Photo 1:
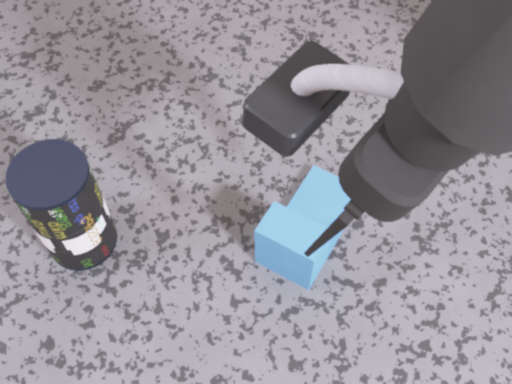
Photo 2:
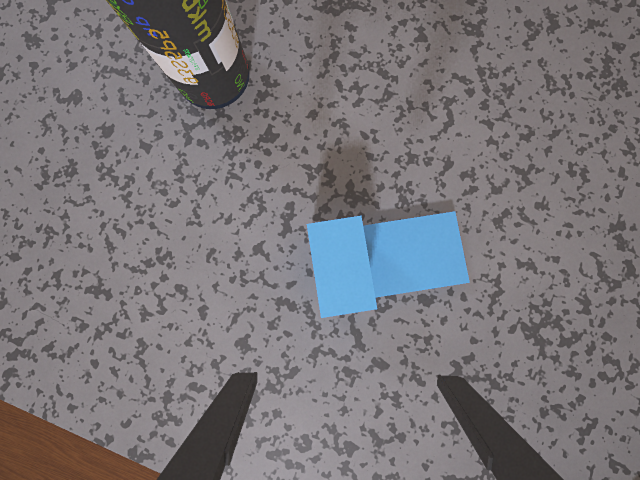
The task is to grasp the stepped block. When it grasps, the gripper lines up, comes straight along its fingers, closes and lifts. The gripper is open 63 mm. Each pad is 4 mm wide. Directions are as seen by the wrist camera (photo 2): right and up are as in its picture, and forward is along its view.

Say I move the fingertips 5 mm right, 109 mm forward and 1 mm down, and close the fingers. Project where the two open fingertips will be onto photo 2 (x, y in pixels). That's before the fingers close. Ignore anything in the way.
(297, 307) and (383, 309)

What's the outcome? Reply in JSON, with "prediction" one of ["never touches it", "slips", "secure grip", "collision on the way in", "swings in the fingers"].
{"prediction": "slips"}

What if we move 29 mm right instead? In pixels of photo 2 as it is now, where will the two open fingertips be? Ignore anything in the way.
(340, 376) and (520, 379)

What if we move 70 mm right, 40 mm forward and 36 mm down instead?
(418, 411) and (547, 414)
